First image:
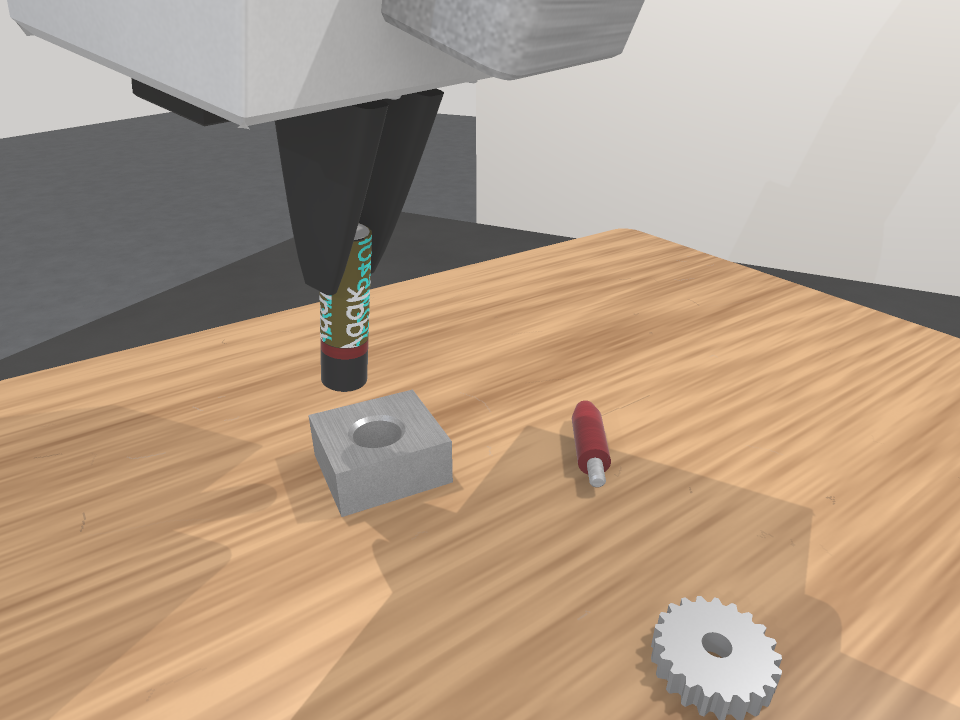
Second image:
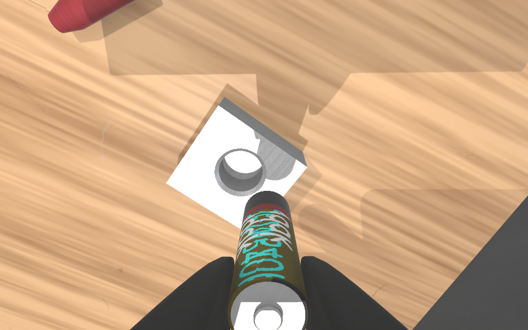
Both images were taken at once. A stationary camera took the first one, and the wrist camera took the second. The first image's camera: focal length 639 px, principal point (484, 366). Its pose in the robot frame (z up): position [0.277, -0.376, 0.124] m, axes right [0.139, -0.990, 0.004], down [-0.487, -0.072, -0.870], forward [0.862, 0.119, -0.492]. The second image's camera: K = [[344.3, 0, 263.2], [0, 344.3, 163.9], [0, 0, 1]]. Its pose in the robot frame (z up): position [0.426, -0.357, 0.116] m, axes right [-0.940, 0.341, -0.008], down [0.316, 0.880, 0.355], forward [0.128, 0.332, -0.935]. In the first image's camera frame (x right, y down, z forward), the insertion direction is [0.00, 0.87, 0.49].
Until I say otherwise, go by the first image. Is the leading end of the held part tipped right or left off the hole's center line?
Left

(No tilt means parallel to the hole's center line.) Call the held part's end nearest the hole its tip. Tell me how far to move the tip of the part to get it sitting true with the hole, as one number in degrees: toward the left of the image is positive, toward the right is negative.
-6°

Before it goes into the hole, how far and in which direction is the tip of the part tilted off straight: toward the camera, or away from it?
5° away from the camera

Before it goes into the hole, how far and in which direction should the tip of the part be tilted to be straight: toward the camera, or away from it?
5° toward the camera
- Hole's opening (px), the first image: (376, 430)
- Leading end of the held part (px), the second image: (267, 212)
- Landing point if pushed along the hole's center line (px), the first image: (352, 443)

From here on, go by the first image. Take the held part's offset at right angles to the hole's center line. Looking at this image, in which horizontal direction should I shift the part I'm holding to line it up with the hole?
To the right.

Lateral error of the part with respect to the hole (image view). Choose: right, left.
Left
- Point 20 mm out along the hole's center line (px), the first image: (372, 381)
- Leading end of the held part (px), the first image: (344, 379)
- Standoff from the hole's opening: 25 mm
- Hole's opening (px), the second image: (240, 173)
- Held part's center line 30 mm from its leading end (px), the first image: (344, 295)
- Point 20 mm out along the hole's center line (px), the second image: (236, 196)
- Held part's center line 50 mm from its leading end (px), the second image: (268, 315)

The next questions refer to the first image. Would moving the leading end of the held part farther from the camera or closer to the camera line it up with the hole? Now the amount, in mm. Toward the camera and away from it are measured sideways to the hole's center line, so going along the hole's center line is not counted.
Farther, 6 mm

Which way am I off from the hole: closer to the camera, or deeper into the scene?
Closer to the camera.
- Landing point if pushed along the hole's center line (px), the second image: (267, 180)
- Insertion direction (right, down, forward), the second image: [0.01, -0.36, 0.93]
